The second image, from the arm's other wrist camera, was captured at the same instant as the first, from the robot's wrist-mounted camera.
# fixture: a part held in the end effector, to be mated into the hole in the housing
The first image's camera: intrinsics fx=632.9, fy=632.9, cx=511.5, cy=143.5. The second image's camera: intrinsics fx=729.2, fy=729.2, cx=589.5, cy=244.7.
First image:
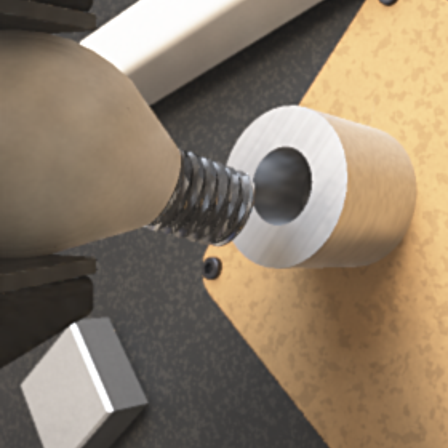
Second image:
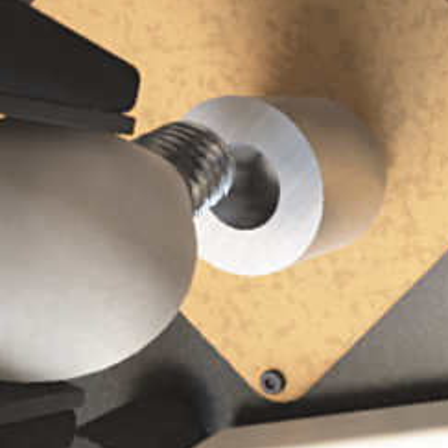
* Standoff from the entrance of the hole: 10 mm
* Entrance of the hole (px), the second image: (240, 187)
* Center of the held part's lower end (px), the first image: (231, 209)
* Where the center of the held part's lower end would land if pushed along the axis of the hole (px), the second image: (240, 156)
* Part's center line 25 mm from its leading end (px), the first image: (48, 151)
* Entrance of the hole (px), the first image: (281, 185)

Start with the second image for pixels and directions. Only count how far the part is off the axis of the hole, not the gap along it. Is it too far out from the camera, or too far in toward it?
Too far in toward the camera, 1 mm.
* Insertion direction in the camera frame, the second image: [0.19, -0.19, 0.96]
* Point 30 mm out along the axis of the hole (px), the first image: (101, 161)

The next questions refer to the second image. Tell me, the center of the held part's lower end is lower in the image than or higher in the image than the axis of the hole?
Higher
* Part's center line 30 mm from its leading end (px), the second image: (30, 259)
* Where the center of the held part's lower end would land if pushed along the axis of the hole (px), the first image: (279, 213)
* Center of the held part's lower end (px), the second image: (193, 161)

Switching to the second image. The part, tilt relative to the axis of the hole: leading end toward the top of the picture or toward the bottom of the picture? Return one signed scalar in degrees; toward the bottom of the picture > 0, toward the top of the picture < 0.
-15

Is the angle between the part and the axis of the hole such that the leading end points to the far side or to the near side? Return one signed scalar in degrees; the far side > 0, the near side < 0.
6
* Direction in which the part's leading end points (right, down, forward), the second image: [0.04, -0.42, 0.91]
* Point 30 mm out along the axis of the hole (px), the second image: (62, 217)
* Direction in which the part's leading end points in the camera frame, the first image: [0.55, 0.36, 0.76]
